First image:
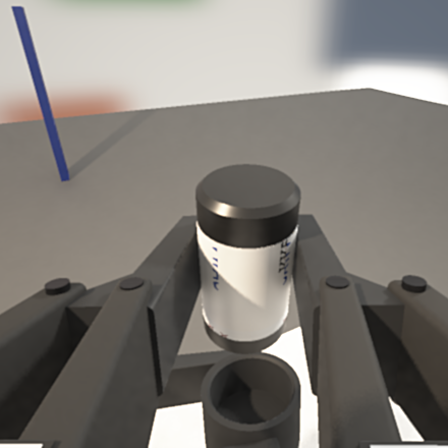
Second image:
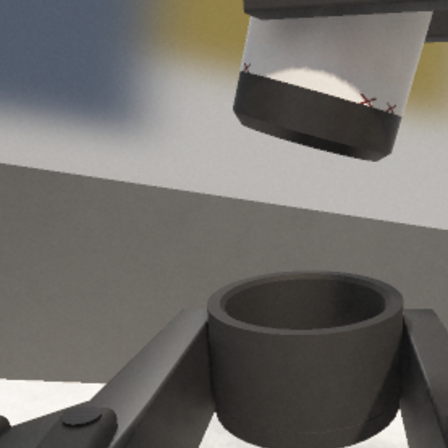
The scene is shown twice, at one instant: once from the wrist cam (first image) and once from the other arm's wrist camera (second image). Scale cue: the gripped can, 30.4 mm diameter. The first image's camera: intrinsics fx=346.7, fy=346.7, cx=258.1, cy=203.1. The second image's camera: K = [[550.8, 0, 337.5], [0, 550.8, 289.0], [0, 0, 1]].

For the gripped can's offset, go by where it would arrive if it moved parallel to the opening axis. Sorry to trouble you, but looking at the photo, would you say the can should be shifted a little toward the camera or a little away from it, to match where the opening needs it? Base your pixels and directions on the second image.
away
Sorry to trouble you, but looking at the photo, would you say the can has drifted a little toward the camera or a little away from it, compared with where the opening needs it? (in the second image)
toward
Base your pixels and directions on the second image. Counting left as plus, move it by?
1.5 mm
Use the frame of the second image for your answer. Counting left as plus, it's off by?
-1.5 mm
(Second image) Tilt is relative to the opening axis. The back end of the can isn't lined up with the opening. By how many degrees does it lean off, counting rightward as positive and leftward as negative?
+15°
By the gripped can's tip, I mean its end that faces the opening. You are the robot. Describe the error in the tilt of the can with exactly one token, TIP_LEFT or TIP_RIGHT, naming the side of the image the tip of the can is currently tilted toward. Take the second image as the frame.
TIP_LEFT
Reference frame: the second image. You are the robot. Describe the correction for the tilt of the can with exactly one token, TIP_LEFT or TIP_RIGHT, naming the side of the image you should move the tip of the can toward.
TIP_RIGHT
